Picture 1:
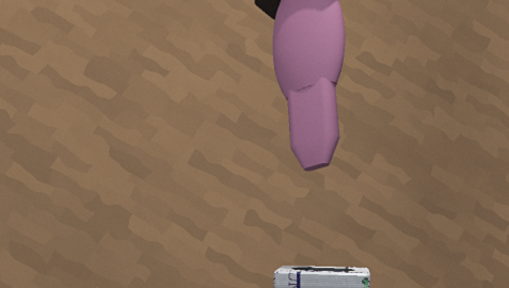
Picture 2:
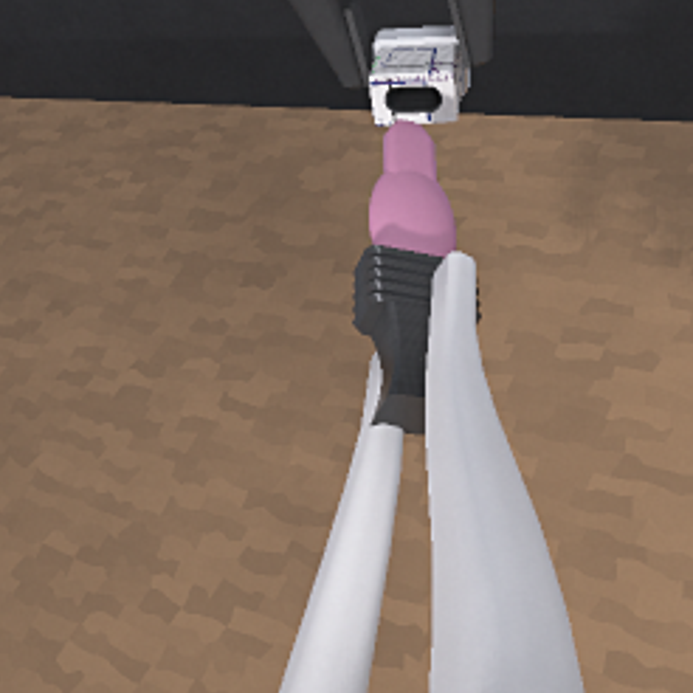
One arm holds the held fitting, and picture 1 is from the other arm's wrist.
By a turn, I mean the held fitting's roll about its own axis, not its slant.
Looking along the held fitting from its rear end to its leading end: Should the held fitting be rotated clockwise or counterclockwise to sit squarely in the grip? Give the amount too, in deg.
clockwise, 12°
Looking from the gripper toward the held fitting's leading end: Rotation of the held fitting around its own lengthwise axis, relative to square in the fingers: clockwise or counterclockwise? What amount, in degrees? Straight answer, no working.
counterclockwise, 12°
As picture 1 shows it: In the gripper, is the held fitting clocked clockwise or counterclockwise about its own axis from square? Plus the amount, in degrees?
clockwise, 12°
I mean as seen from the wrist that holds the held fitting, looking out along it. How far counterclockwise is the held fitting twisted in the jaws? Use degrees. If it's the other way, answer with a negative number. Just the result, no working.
12
